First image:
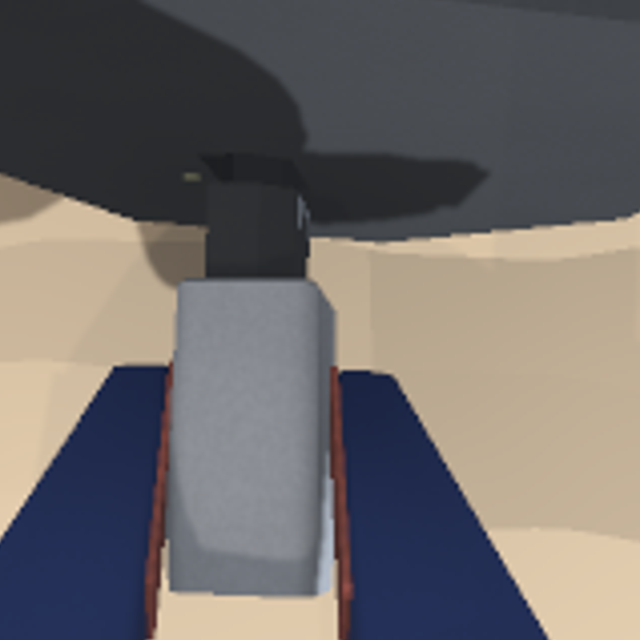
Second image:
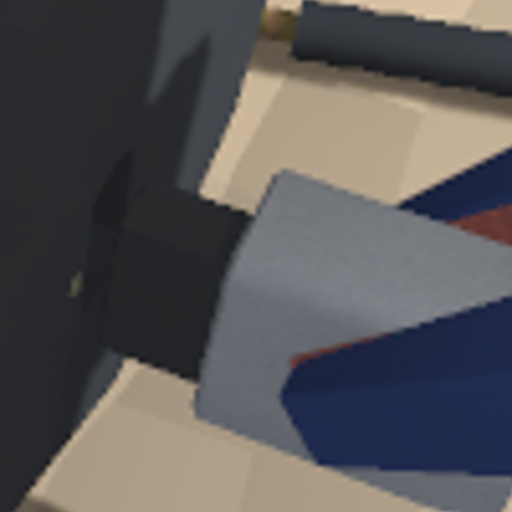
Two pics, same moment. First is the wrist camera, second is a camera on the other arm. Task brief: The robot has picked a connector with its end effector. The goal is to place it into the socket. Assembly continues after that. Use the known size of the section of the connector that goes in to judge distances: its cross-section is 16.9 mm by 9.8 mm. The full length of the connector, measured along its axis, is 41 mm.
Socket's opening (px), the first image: (257, 175)
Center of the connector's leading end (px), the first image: (262, 198)
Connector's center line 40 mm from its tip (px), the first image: (253, 581)
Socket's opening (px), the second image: (108, 227)
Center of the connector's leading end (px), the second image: (125, 254)
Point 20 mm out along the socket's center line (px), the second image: (308, 298)
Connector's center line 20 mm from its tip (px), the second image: (324, 327)
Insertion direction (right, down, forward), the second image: [-0.89, -0.35, 0.30]
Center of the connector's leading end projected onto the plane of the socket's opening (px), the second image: (105, 247)
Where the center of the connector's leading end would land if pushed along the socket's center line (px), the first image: (263, 181)

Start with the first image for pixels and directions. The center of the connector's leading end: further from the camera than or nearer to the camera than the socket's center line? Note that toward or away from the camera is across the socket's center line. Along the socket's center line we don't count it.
Further

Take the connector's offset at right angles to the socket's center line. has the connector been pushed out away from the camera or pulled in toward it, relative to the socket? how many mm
pushed out away from the camera, 2.8 mm

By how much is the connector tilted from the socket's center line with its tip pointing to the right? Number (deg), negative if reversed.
-1

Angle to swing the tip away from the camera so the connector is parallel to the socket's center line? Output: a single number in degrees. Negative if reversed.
1

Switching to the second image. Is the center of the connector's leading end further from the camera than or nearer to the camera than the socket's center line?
Further

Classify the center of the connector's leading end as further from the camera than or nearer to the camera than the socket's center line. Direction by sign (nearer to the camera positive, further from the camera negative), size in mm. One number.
-2.2
